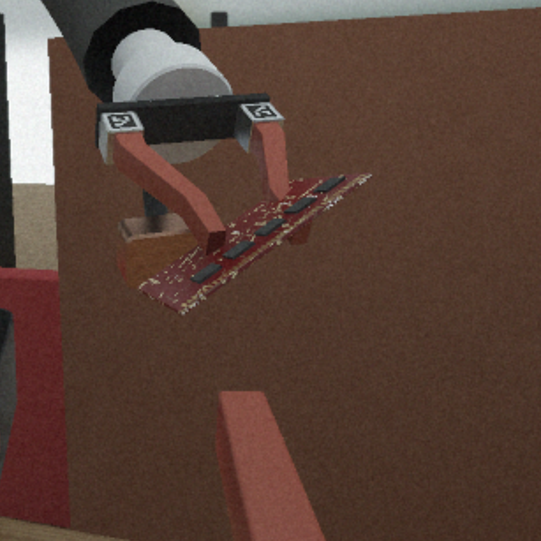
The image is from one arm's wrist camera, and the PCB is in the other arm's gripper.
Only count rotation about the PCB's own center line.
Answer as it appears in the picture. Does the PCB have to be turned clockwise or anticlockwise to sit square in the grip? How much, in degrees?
25.5° clockwise

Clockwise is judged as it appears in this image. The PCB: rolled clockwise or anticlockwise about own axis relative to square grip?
anticlockwise
